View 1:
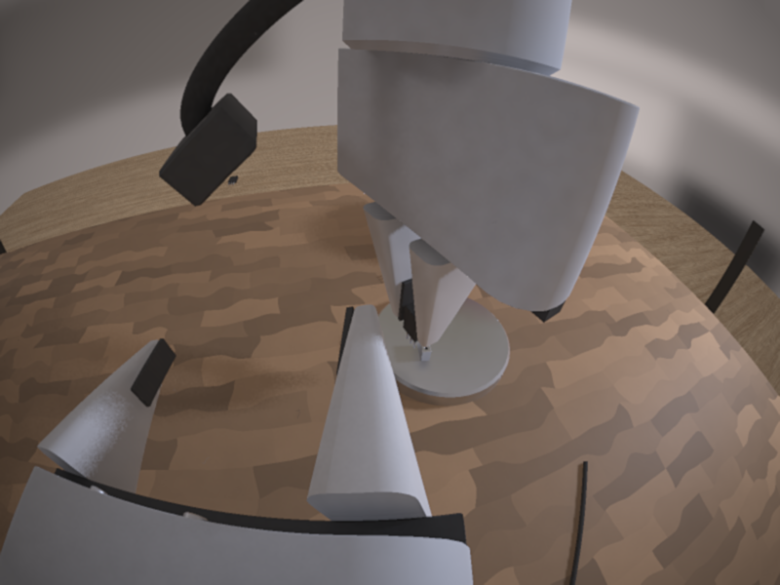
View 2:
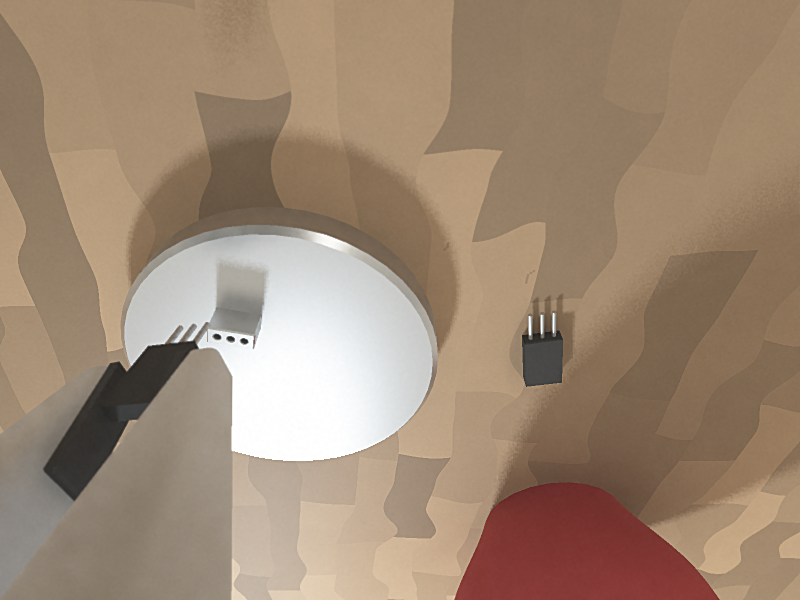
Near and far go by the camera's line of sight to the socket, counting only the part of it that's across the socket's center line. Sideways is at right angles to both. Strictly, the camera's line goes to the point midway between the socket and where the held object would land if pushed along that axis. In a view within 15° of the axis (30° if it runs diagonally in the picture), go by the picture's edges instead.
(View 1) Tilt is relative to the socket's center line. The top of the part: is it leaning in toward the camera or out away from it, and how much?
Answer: In toward the camera, 7 degrees

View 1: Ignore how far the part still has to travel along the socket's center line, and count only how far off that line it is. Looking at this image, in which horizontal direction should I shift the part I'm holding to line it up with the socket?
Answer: To the right.

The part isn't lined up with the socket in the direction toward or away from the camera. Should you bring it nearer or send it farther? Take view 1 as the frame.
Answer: Farther

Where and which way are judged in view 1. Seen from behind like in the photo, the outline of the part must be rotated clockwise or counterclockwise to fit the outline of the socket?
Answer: clockwise

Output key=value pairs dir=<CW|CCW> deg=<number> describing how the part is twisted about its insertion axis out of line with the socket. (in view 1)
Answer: dir=CCW deg=25

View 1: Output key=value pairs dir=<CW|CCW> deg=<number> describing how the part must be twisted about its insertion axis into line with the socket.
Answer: dir=CW deg=25
